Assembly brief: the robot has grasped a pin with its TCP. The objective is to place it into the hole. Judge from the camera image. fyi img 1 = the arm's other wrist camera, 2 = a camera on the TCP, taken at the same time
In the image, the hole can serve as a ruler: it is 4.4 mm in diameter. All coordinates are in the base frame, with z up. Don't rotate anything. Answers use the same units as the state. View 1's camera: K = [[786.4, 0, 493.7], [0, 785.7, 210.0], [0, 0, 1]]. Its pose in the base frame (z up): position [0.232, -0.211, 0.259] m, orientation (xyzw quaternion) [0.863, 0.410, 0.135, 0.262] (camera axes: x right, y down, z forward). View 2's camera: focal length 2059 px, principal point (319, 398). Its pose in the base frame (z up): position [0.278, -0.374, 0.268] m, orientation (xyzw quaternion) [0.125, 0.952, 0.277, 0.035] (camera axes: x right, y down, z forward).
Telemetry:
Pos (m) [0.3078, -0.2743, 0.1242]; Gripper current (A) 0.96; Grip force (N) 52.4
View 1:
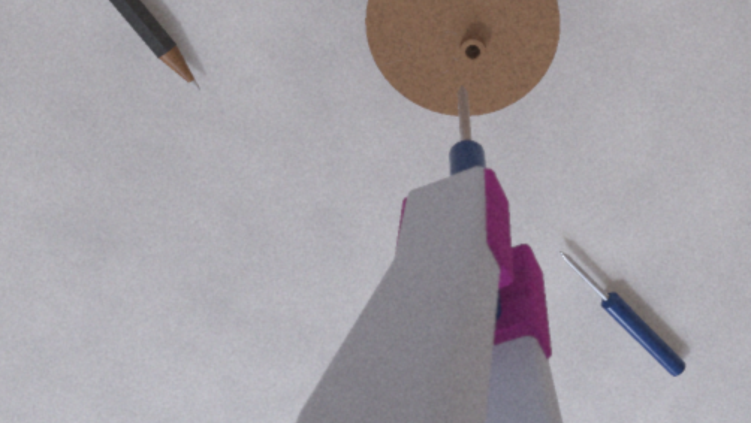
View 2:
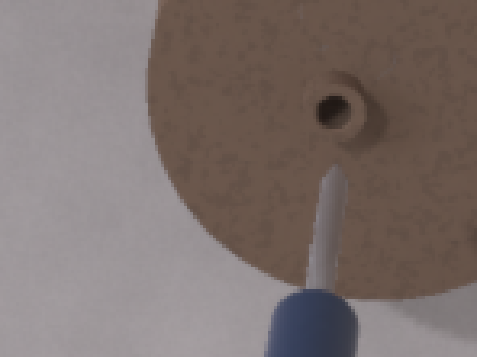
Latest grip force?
52.4 N
